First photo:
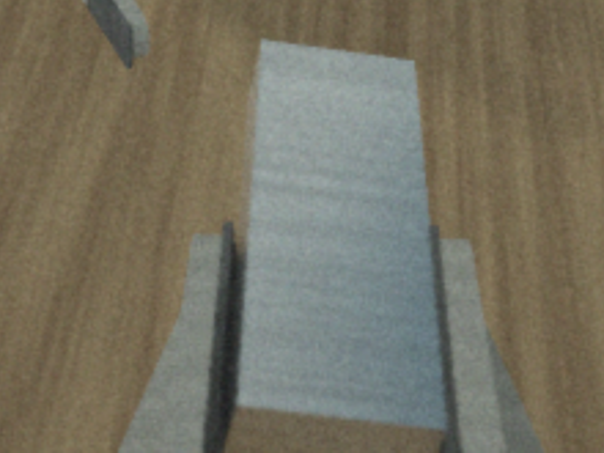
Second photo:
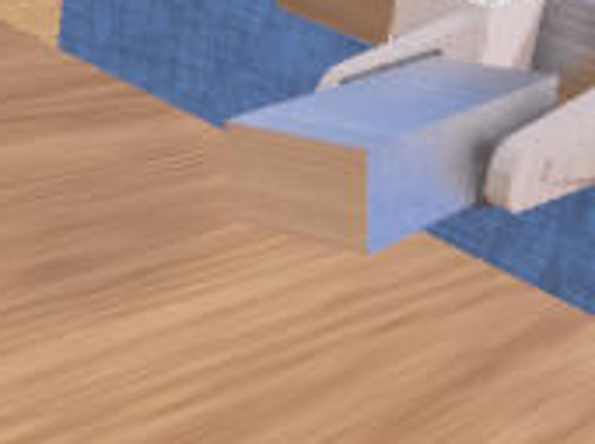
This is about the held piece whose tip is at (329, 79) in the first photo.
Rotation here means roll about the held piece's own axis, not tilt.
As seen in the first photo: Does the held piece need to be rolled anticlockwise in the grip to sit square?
Yes
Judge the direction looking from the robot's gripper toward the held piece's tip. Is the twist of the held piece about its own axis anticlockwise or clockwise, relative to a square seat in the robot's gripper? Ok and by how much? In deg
11 deg clockwise
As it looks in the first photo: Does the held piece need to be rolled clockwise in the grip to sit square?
No
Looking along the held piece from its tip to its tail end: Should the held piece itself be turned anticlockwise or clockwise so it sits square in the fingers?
Clockwise
